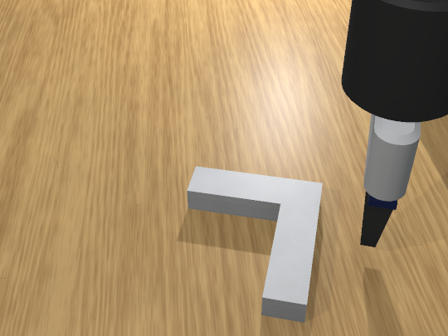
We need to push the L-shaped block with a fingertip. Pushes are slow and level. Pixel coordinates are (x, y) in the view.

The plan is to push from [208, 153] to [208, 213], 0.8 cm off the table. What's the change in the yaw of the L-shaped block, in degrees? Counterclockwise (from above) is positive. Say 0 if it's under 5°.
29
